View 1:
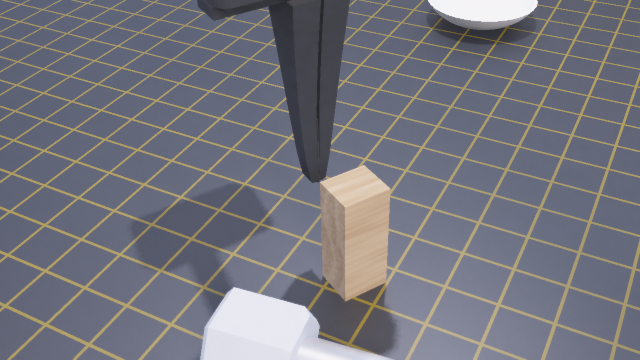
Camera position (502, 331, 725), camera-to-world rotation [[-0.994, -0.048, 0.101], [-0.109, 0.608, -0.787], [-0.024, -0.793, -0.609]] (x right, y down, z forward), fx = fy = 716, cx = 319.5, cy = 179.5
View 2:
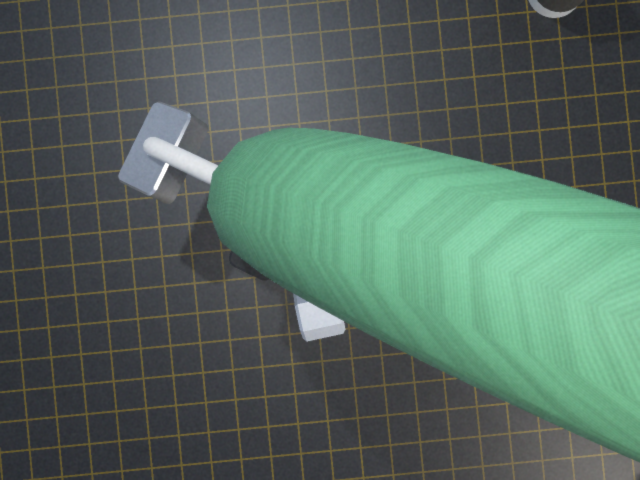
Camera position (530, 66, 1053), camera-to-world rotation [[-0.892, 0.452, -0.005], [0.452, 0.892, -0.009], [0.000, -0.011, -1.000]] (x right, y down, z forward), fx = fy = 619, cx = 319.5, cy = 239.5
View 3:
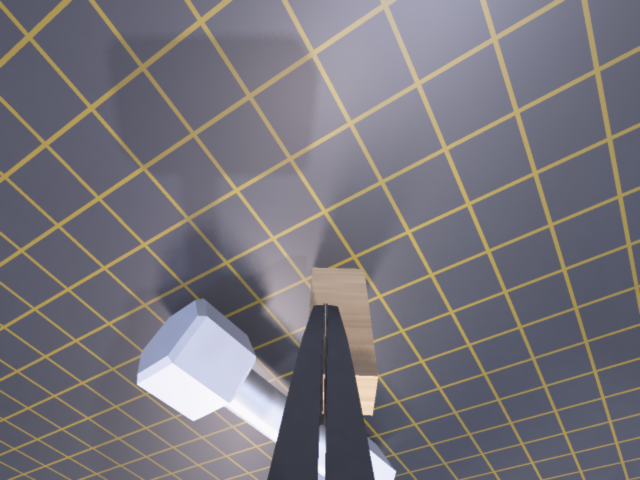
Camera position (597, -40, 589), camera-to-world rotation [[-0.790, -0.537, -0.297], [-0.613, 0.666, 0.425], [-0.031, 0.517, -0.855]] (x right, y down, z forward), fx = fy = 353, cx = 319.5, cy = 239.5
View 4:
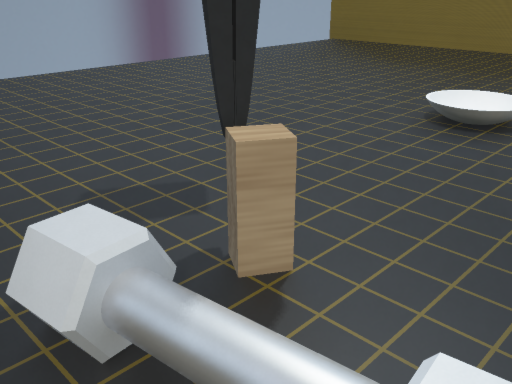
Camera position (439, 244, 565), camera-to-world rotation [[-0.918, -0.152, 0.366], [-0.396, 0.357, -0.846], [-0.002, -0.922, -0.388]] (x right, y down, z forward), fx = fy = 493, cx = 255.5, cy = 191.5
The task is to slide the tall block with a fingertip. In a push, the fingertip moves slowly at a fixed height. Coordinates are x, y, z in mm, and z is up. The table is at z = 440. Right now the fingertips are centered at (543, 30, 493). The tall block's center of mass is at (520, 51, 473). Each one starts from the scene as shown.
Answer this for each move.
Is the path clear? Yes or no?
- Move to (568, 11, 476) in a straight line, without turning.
Yes
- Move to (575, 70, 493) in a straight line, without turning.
Yes
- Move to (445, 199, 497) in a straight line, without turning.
No
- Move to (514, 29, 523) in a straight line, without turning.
Yes
